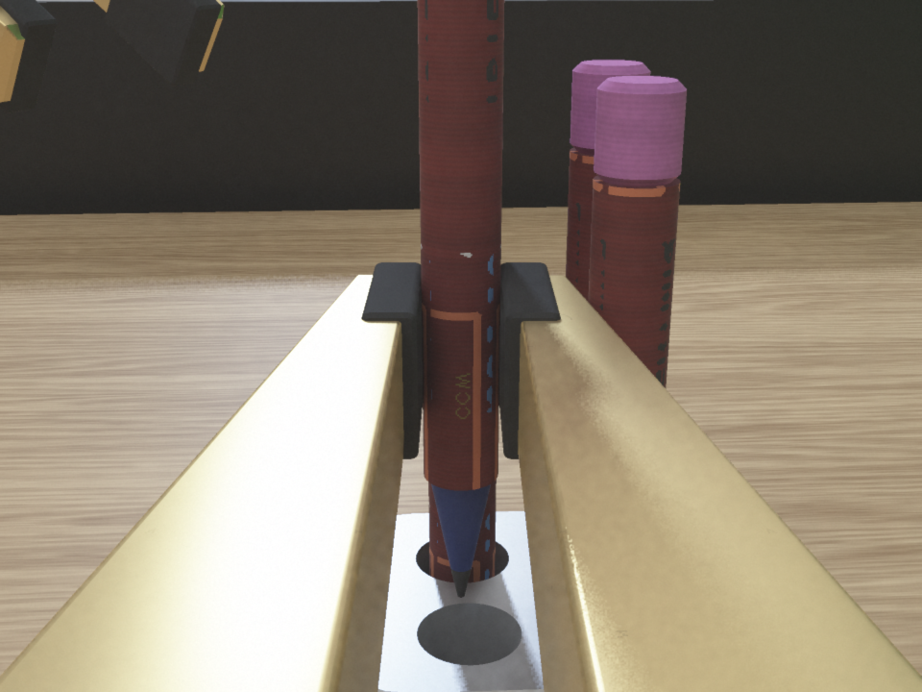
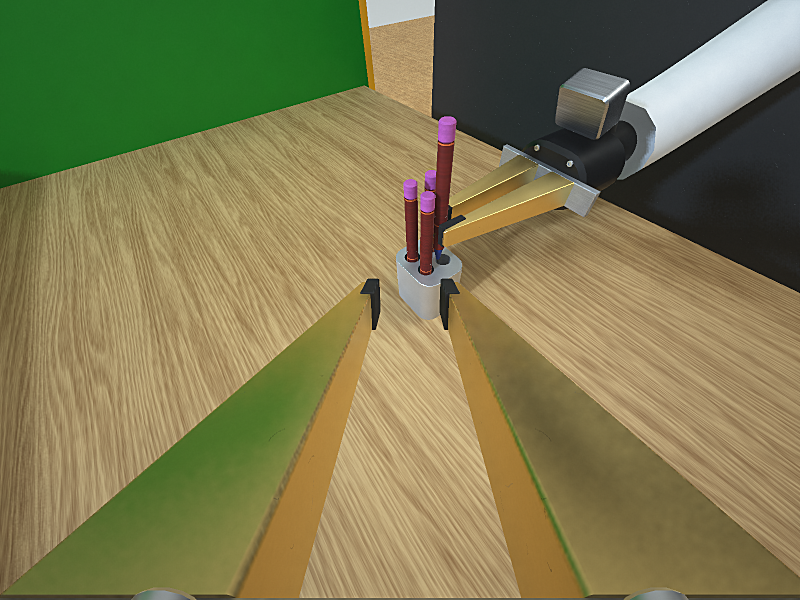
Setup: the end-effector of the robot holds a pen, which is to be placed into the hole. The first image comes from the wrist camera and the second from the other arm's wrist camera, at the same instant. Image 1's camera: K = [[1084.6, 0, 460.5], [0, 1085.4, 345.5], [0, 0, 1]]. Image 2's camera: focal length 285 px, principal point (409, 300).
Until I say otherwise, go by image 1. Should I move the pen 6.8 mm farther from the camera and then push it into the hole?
No. That move goes the wrong way. Move the pen 6.8 mm closer to the camera. Then guide it straight in.
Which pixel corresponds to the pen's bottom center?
(461, 595)
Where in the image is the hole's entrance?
(469, 632)
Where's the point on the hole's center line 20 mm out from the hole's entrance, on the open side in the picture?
(469, 499)
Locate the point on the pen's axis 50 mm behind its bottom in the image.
(461, 246)
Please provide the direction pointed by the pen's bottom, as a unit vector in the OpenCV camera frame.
[0.00, 0.94, 0.34]
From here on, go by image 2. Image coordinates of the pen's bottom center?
(437, 262)
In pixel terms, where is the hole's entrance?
(442, 259)
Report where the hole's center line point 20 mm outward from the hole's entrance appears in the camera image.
(444, 242)
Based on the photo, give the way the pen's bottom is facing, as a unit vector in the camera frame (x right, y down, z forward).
[0.03, 0.60, 0.80]
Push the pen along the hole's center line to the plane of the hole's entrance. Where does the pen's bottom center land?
(437, 263)
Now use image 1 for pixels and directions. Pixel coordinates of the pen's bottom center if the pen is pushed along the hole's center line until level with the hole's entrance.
(461, 604)
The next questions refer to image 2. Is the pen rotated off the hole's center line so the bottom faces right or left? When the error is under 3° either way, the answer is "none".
none
